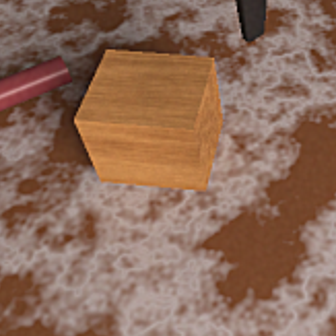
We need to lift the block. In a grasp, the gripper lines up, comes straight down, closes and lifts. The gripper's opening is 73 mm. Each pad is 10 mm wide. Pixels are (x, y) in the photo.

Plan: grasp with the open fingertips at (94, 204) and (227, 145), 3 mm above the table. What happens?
It slips out as the fingers close.
